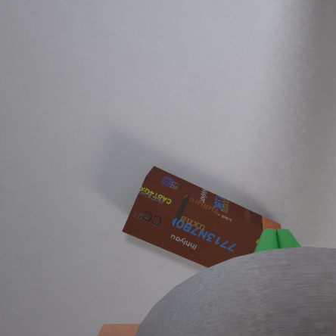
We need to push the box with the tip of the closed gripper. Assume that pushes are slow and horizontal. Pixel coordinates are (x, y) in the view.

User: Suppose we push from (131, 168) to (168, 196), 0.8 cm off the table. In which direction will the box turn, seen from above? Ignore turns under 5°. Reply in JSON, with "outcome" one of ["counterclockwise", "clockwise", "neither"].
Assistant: {"outcome": "neither"}
